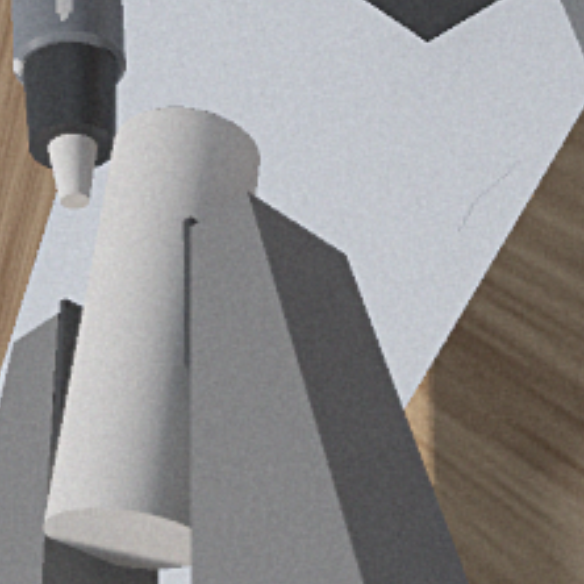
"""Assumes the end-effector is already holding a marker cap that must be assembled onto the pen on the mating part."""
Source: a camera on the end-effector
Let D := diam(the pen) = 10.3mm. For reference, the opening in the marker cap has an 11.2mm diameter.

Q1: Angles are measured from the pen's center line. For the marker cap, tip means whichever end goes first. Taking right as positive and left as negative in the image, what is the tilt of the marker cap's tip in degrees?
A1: 11°
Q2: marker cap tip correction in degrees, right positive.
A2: -11
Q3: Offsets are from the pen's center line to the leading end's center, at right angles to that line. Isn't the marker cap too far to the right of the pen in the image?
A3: Yes
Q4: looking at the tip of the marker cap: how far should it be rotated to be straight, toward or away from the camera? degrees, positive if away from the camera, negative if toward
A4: -2°
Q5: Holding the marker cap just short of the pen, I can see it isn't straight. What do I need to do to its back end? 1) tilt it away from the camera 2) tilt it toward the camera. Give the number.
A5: 1
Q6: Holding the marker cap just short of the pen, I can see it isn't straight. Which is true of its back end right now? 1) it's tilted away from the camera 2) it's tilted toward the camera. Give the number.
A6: 2
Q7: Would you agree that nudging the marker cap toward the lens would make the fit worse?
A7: Yes
